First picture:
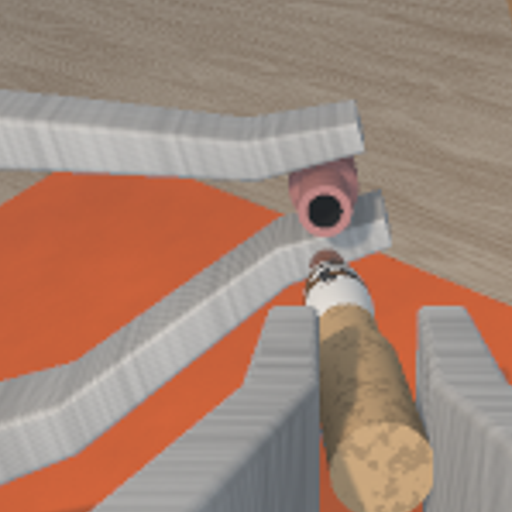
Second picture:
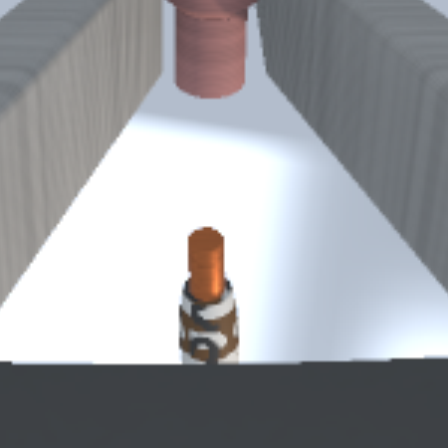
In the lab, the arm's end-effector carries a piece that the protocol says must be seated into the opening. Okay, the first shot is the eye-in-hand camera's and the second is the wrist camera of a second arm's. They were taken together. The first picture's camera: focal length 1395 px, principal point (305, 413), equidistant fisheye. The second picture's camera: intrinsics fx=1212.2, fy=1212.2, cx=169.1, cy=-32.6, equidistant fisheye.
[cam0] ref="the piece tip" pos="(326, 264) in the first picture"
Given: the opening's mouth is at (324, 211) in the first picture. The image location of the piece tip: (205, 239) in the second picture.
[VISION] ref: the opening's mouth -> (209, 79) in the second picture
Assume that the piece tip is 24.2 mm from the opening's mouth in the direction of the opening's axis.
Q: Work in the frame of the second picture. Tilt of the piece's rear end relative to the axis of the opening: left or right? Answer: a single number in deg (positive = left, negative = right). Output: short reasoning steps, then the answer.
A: Tip at (205, 239)
20 mm back along its center line: (209, 341)
If it were straight, that would be at (202, 349)
The difference has a component of 6.6 px right
At about 7.22 px/mm, that's 6.6 / 7.22 = 0.9 mm
Its rear end leans asin(0.9 / 20) = 3° that way, so its tip points left
So: -3
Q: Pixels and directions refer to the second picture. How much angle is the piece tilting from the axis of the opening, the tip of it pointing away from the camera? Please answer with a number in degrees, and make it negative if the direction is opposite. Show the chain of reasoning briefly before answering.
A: Tip at (205, 239)
20 mm back along its center line: (209, 341)
If it were straight, that would be at (202, 349)
The difference has a component of 8.0 px away from the camera
At about 4.98 px/mm, that's 8.0 / 4.98 = 1.6 mm
Its rear end leans asin(1.6 / 20) = 5° that way, so its tip points toward the camera
So: -5
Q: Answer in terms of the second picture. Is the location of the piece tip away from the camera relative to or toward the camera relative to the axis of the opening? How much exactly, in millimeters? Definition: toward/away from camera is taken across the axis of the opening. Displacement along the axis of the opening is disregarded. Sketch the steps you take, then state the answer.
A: The second picture: tip at (205, 239), opening at (209, 79)
The first picture: tip at (326, 264), opening at (324, 211)
Let g be the gap along the axis, d the offset away from the second picture's camera, and s the offset to the right in the second picture
s ≈ 0.0 mm
In the second picture it looks 20.5 mm out along the axis: 0.85 g - 0.53 d = 20.5
In the first picture it looks 0.0 mm across the axis (right is positive): 0.96 d - 0.29 s = 0.0
Solving: g = 24.1 mm, d = 0.0 mm
So: 0.0 mm
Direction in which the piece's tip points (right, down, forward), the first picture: [-0.06, -0.37, 0.93]
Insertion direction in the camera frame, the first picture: [0.00, -0.44, 0.90]
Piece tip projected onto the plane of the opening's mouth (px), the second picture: (209, 79)
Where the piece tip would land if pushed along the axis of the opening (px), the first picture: (324, 211)
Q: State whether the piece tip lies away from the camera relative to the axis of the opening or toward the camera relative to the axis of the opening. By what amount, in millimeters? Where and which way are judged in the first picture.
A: 0.0 mm
